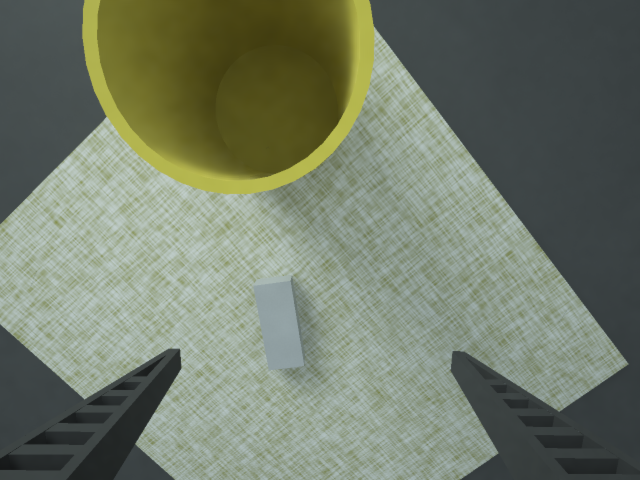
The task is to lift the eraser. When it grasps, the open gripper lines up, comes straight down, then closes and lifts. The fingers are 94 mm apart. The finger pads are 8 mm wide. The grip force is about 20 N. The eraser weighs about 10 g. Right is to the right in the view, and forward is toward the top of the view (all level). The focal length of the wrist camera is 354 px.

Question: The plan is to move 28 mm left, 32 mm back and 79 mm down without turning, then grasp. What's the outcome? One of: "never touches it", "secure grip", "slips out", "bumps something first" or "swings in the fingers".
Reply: secure grip

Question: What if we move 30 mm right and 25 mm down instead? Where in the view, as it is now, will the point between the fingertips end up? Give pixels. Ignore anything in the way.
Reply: (388, 328)

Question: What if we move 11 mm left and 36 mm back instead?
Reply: (287, 448)

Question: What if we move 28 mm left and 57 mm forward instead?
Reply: (226, 195)

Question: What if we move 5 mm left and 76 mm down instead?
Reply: (308, 287)
